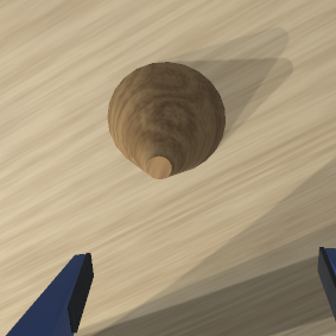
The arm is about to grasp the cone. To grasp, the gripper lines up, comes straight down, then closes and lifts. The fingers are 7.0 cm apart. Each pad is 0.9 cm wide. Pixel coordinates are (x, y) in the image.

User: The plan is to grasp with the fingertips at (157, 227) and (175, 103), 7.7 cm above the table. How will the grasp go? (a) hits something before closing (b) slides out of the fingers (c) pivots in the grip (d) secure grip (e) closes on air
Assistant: e
